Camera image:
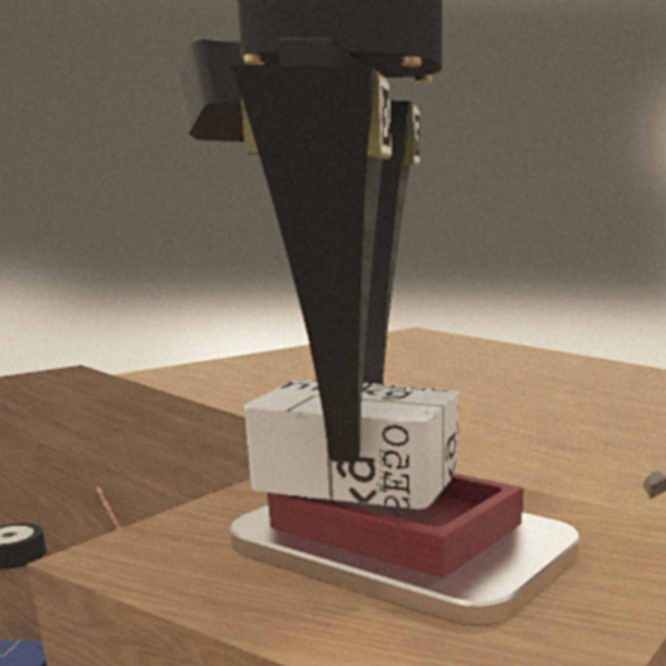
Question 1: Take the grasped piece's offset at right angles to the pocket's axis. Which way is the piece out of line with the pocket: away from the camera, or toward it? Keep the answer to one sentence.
It is out of line away from the camera.
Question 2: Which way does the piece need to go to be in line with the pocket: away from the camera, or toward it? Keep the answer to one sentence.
It needs to go toward the camera.
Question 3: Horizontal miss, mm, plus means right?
-12.1 mm
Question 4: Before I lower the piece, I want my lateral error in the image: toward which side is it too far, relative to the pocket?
The left.
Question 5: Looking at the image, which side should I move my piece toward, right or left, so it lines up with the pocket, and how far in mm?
Right, 12.1 mm
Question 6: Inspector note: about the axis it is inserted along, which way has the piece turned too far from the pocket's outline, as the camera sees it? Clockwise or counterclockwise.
counterclockwise
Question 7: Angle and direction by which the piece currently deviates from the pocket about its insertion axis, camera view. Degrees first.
17° counterclockwise
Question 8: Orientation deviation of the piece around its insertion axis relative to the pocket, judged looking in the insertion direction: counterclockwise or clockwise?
counterclockwise
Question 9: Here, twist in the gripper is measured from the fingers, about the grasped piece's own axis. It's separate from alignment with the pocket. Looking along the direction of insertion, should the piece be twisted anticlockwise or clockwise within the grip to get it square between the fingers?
anticlockwise
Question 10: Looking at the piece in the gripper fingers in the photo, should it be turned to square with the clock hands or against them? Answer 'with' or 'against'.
against
